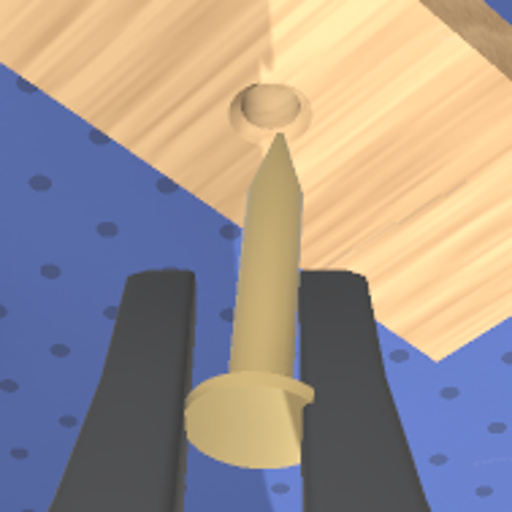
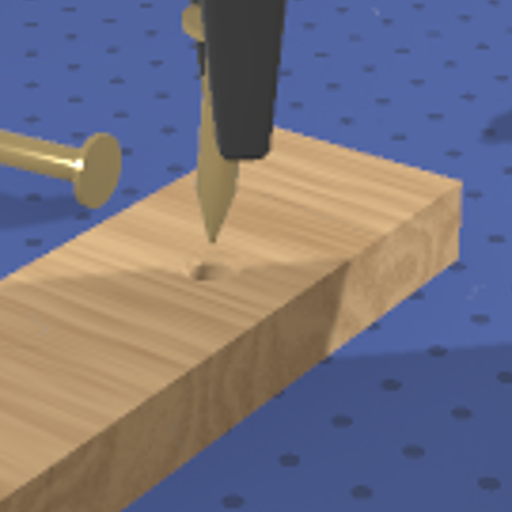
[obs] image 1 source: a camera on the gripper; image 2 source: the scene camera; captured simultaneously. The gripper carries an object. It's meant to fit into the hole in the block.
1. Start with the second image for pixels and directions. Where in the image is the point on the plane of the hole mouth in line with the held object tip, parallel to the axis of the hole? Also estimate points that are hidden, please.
(212, 262)

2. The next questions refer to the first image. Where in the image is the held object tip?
(280, 135)

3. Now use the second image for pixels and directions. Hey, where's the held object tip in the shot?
(212, 242)

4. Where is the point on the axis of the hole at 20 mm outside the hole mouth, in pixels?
(208, 97)

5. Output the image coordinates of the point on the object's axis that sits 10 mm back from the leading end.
(218, 161)

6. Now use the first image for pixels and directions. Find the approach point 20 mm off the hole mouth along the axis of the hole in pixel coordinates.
(269, 297)

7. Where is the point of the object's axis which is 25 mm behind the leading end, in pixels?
(258, 405)

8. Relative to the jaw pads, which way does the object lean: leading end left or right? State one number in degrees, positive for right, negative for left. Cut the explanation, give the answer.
+3

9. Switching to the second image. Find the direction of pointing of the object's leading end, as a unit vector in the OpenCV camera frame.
[-0.07, 0.87, 0.48]

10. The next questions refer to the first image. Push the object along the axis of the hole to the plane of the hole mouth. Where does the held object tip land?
(279, 116)

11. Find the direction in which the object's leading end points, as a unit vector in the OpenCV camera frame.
[0.06, -0.62, 0.78]

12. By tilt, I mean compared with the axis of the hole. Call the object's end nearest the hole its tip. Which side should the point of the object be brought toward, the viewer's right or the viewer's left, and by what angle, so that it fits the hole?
The viewer's left, 3°

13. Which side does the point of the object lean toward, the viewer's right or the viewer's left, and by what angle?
The viewer's right, 3°

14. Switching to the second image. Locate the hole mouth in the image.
(211, 265)

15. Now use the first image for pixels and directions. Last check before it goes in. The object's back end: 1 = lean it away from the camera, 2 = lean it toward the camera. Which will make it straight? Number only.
2

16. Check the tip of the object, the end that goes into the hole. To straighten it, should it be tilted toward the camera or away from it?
Away from it

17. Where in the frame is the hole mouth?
(270, 114)

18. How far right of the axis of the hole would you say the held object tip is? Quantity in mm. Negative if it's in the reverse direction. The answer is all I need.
+0.8

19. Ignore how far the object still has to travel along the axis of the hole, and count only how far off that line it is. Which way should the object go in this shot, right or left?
It should go left.

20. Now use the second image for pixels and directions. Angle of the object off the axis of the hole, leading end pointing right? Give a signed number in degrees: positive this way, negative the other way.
-5
